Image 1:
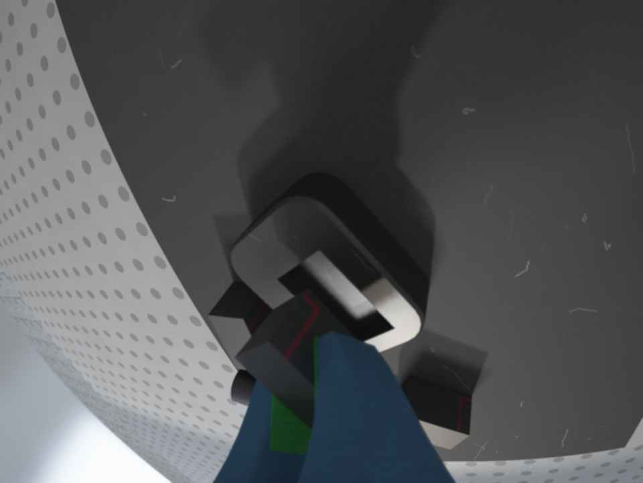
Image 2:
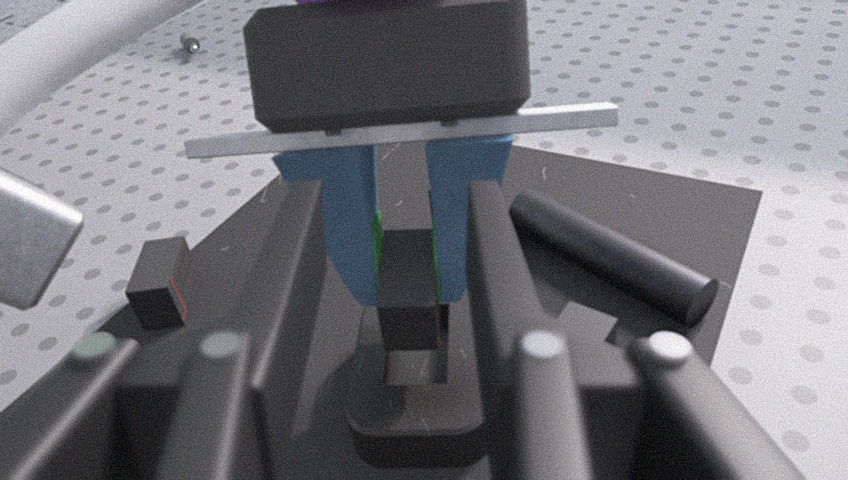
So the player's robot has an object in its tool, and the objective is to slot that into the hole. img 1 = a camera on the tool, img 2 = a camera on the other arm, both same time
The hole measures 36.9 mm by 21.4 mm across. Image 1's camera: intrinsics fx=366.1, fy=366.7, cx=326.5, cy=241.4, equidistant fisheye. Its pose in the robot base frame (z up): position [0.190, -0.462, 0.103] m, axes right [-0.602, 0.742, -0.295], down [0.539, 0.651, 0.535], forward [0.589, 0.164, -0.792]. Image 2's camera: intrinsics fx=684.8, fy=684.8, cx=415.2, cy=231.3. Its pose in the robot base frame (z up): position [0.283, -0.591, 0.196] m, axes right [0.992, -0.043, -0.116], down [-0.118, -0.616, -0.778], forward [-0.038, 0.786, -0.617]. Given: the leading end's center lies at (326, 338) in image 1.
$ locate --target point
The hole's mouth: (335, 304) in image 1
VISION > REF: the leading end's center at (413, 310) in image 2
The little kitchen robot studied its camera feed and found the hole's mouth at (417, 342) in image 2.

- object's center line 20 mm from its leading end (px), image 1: (297, 386)
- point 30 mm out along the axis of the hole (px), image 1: (305, 376)
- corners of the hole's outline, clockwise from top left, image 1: (276, 279), (319, 250), (395, 328), (349, 347)
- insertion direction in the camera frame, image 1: [0.29, -0.54, 0.79]
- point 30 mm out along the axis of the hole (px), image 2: (407, 278)
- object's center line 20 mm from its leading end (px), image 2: (408, 270)
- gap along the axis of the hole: 13.8 mm
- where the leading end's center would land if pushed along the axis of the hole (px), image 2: (418, 338)
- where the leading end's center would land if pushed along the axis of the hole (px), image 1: (339, 307)
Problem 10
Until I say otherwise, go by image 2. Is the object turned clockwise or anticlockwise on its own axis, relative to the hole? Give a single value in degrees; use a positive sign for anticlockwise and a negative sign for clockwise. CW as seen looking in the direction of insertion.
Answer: +1
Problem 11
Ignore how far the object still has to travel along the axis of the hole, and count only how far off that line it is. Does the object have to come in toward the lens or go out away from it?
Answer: in
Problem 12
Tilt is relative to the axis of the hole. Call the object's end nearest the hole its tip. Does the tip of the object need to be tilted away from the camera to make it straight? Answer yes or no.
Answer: no
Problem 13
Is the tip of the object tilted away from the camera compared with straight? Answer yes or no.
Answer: yes
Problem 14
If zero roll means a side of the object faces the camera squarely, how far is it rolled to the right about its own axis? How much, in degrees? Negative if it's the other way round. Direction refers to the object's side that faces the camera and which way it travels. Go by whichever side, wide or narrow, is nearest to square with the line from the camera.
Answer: -8
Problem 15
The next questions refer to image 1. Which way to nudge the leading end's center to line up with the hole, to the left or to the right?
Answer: left
